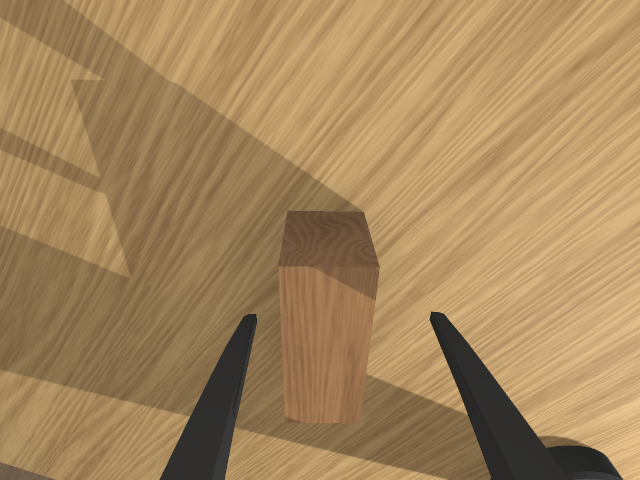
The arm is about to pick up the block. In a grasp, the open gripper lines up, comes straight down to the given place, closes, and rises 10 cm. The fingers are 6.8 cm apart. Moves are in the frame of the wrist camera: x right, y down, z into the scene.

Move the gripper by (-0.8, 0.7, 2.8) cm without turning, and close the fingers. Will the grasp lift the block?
Yes.
